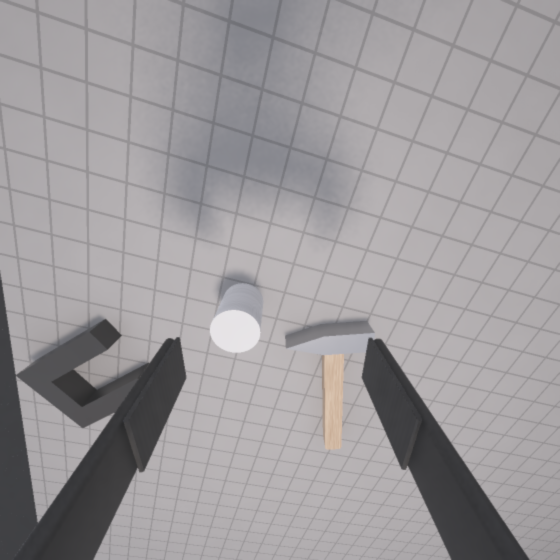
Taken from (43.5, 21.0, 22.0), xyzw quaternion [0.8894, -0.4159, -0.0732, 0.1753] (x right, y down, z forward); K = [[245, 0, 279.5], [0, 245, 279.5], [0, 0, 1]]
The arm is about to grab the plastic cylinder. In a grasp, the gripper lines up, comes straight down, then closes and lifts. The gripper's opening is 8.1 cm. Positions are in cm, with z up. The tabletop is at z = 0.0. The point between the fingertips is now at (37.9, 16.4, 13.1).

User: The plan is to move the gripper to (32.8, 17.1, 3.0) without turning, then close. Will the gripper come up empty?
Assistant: No.
